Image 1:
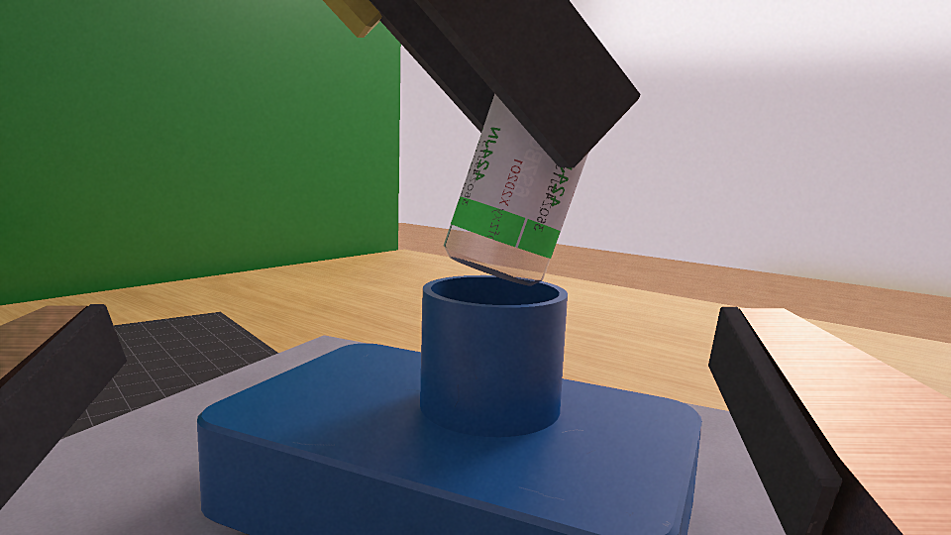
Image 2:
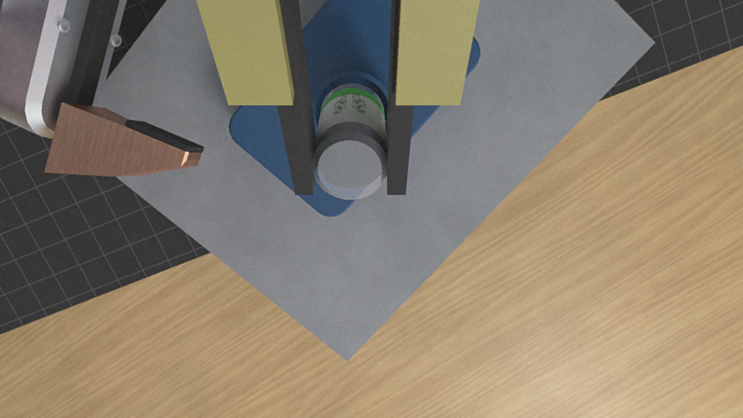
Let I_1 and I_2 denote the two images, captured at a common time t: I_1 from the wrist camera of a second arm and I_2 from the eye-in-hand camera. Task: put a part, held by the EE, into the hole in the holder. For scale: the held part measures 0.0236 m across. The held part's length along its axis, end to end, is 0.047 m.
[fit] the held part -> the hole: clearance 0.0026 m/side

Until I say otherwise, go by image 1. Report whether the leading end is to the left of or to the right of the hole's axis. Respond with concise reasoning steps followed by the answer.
Leading end at (490, 270), hole at (495, 289)
Gap along the axis ≈ 4.3 mm
Pushed straight in, it lands at (489, 289)
Its miss has a component of 5.6 px left
Scale that way ≈ 4.43 px/mm
Offset = 5.6 / 4.43 = 1.3 mm
=> left

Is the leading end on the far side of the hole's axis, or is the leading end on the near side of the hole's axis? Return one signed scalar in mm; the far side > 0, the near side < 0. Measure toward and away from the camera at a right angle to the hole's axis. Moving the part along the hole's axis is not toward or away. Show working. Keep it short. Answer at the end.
Leading end at (490, 270), hole at (495, 289)
Gap along the axis ≈ 4.3 mm
Pushed straight in, it lands at (489, 289)
Its miss has a component of 0.3 px to the near side
Scale that way ≈ 0.96 px/mm
Offset = 0.3 / 0.96 = 0.3 mm
=> -0.3

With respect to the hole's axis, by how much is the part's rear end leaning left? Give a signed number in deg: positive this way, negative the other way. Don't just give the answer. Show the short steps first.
Leading end at (490, 270)
20 mm back along its center line: (519, 186)
If it were straight, that would be at (493, 181)
The difference has a component of 26.2 px right
At about 4.55 px/mm, that's 26.2 / 4.55 = 5.8 mm
Its rear end leans asin(5.8 / 20) = 17° that way, so its leading end points left
=> -17

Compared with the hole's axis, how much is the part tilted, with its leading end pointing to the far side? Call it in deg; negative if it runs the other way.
-7
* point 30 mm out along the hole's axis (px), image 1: (500, 154)
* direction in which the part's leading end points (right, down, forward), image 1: [-0.33, 0.94, 0.07]
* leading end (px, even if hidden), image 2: (352, 111)
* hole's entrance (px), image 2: (352, 114)
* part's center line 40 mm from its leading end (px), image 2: (350, 159)
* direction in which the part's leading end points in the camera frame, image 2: [-0.01, -0.52, 0.85]
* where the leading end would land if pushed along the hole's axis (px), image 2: (353, 111)

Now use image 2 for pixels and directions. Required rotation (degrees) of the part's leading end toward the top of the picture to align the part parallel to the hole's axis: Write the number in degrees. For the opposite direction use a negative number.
-18

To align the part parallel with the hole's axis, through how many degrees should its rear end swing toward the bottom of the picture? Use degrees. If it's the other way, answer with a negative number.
-18
